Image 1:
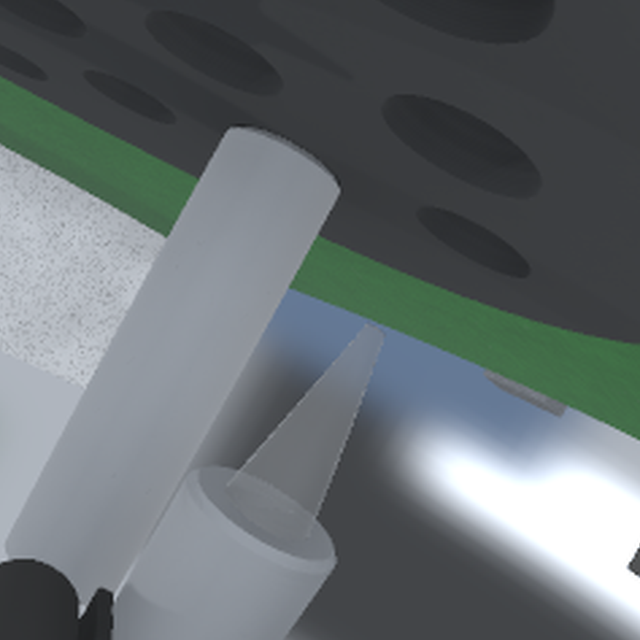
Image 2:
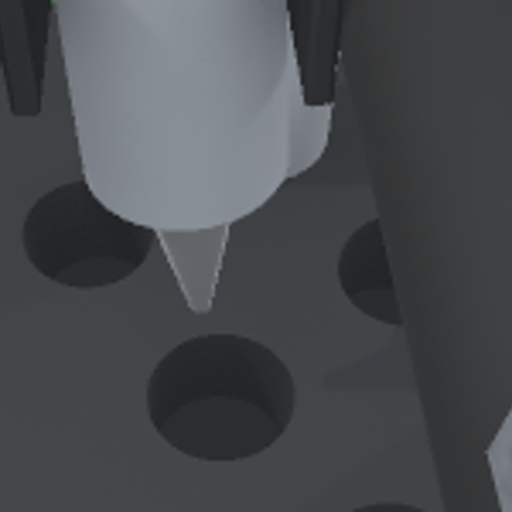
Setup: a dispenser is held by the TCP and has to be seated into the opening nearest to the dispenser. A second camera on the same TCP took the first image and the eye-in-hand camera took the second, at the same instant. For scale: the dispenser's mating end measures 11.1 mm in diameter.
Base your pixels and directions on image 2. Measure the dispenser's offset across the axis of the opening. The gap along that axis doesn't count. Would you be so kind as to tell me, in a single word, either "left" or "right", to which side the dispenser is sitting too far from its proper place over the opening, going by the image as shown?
left
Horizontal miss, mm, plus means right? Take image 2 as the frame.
-2 mm
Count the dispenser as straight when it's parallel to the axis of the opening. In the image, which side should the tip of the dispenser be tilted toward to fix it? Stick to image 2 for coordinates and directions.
Left
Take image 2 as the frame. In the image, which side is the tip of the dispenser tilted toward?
Right
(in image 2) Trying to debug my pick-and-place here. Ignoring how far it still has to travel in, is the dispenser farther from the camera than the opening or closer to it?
Farther
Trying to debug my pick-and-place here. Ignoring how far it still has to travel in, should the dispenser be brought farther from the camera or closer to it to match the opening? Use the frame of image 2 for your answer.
Closer
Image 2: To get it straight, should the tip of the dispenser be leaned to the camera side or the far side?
Lean it 10° to the far side.
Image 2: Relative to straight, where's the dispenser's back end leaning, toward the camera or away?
It's leaning away from the camera.
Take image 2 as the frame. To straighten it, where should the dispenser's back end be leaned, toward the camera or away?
It should be leaned toward the camera.
